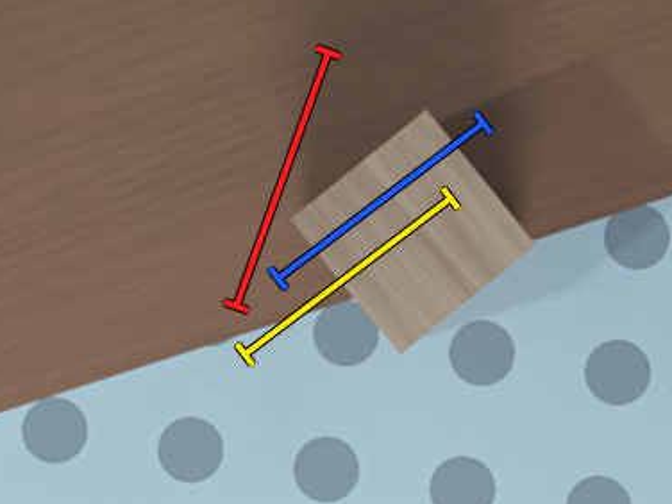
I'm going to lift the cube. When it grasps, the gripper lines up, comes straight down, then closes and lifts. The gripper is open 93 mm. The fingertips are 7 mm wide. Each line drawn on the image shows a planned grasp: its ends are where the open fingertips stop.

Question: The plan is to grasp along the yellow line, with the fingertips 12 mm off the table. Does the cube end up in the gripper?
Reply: No
